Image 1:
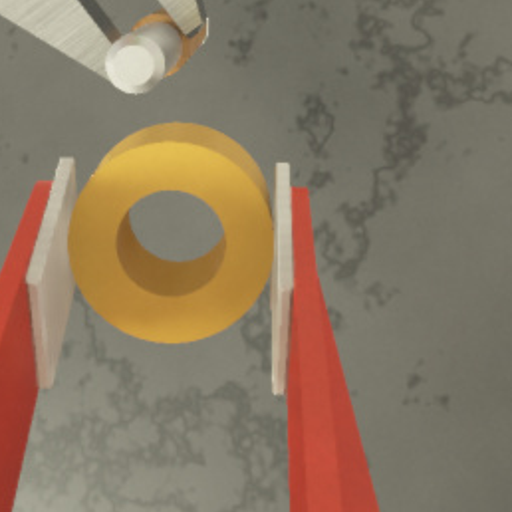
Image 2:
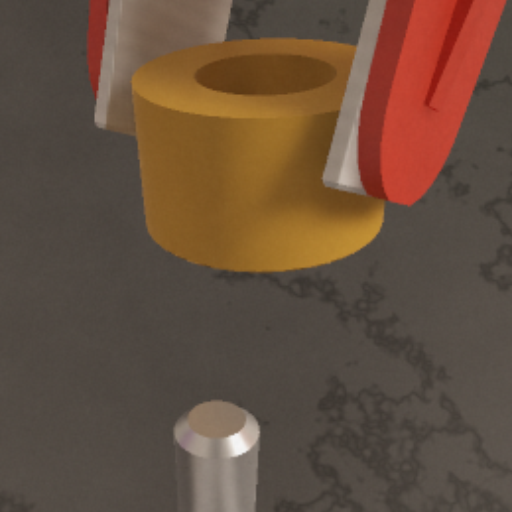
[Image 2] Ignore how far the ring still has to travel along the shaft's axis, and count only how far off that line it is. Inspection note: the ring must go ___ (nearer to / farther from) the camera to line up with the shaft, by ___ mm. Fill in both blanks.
Nearer to, 20.6 mm
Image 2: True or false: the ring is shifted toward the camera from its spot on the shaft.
False
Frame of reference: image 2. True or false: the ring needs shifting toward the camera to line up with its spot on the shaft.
True
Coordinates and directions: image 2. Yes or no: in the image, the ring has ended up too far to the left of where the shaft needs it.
No
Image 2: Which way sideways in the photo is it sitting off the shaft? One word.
right
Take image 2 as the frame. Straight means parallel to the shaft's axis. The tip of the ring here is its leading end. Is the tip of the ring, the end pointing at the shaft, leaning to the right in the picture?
Yes
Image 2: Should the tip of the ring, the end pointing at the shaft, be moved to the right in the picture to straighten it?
No
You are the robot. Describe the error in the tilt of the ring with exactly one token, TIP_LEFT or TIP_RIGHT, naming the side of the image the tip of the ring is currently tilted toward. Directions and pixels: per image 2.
TIP_RIGHT
